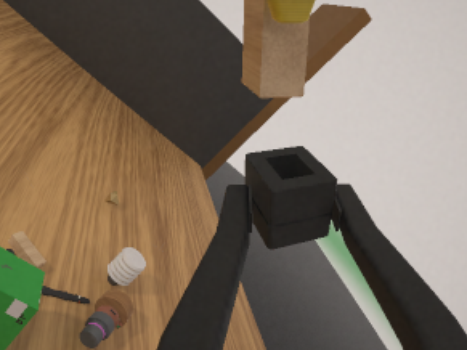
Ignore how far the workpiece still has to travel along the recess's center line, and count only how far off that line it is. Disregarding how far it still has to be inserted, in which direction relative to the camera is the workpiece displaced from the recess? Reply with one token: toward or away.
toward
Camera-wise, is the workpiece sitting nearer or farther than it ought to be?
nearer
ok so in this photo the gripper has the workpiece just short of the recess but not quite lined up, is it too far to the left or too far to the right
too far to the left
